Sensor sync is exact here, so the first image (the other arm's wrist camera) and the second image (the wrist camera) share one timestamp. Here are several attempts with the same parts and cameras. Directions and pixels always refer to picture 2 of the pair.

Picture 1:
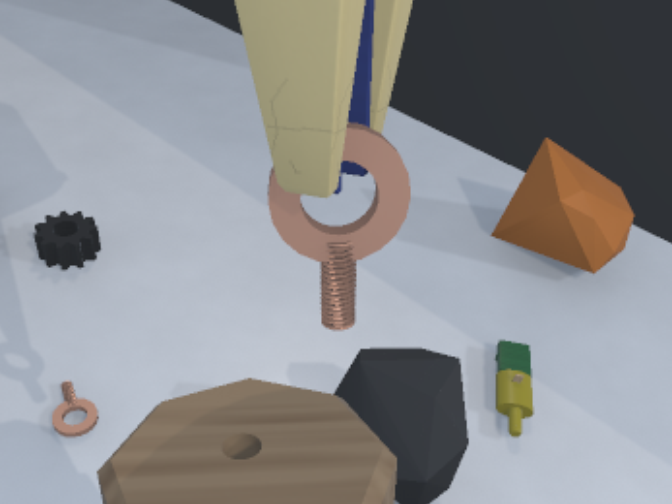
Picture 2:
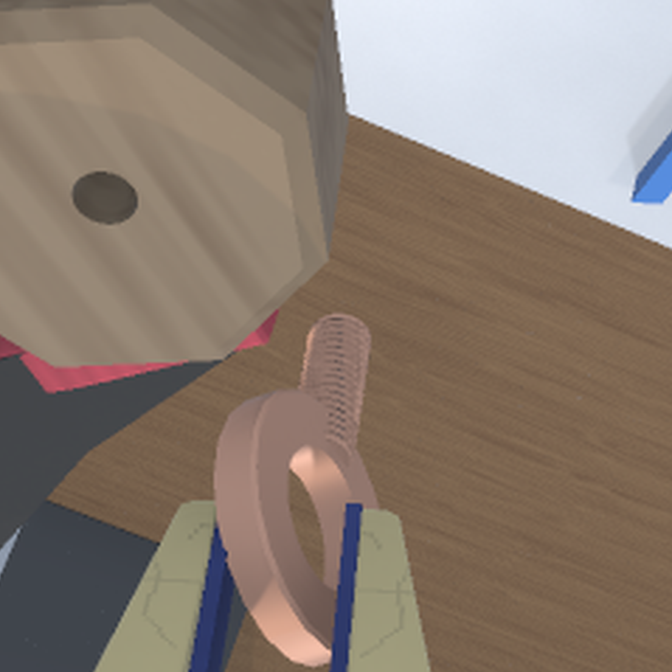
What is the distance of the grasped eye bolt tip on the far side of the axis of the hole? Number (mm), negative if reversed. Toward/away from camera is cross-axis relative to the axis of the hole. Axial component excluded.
0.8
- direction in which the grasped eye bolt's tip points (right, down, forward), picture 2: [0.03, -0.56, 0.83]

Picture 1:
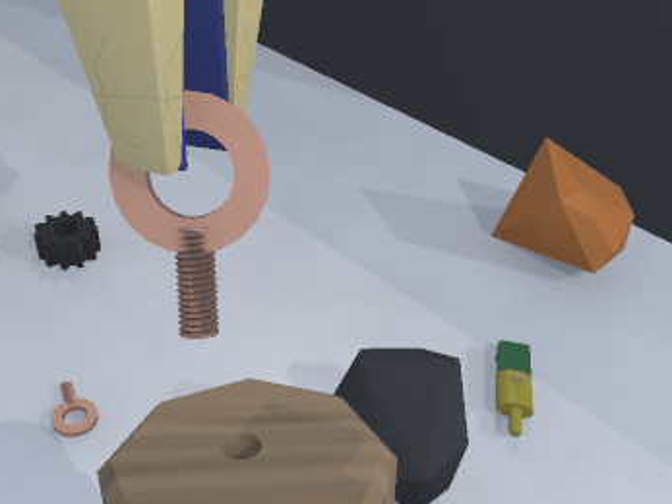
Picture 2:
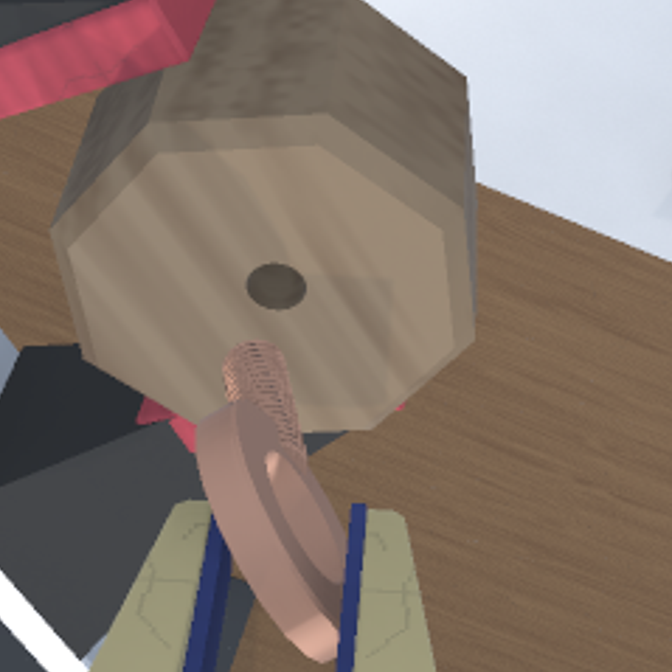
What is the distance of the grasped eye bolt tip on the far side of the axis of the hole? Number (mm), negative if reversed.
-5.0
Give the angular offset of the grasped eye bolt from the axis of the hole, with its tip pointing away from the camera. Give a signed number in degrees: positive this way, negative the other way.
9
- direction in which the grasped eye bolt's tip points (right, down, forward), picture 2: [-0.25, -0.46, 0.85]

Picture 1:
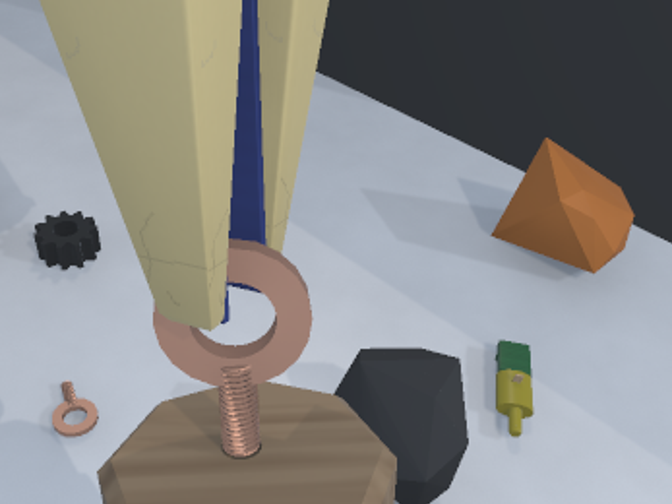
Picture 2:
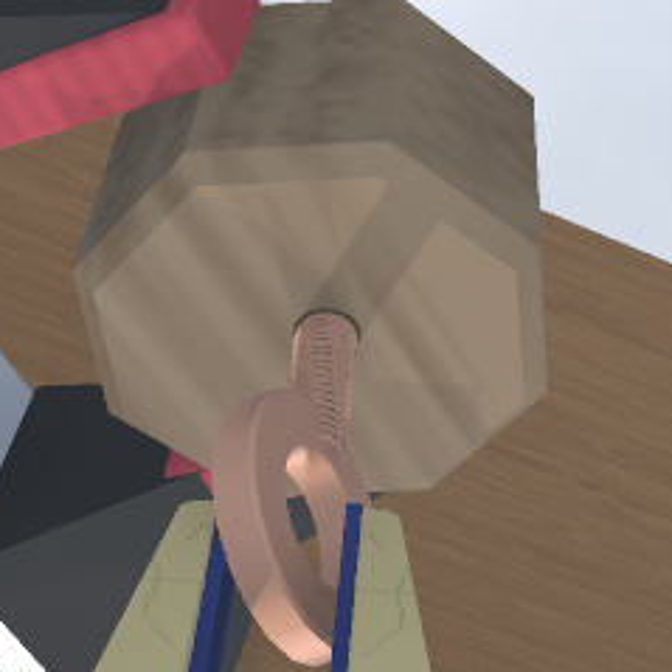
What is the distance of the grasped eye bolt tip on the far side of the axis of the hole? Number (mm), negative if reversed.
0.0
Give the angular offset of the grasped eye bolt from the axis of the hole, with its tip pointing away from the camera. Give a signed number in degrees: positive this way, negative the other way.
0
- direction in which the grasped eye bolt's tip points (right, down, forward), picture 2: [-0.01, -0.56, 0.83]

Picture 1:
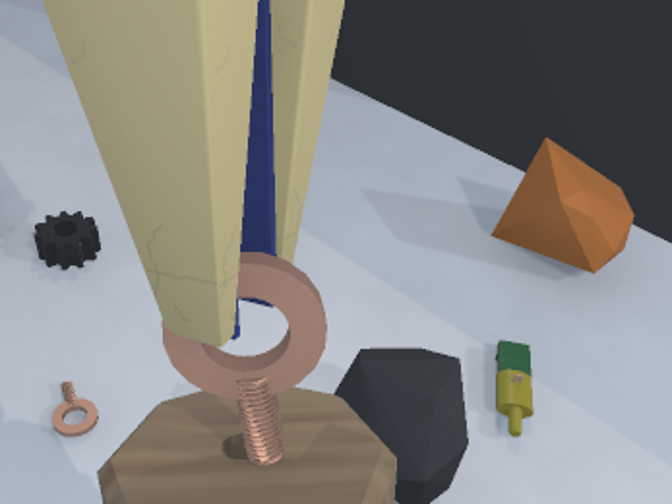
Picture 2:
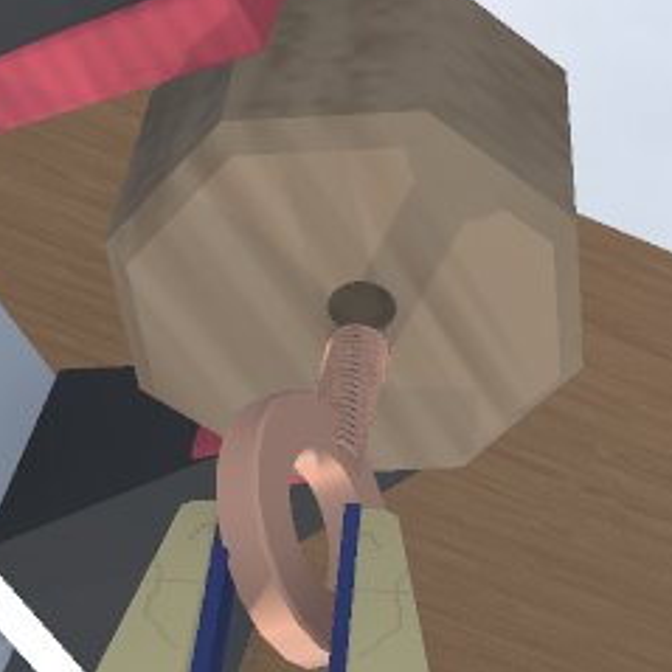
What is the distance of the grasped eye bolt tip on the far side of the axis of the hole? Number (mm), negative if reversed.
3.7
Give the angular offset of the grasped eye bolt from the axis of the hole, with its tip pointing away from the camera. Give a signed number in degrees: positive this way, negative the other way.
2
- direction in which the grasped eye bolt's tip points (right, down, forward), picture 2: [0.10, -0.52, 0.85]

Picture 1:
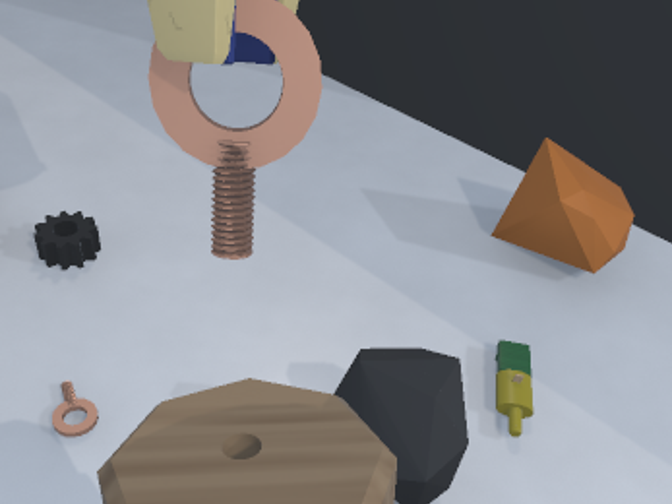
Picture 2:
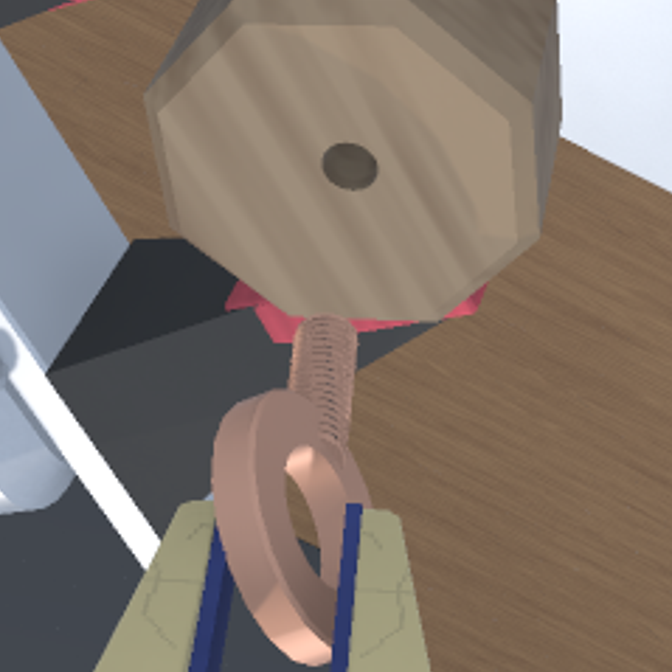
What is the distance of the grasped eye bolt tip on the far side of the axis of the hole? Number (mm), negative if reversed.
-2.8
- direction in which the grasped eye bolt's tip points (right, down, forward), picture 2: [-0.01, -0.56, 0.83]
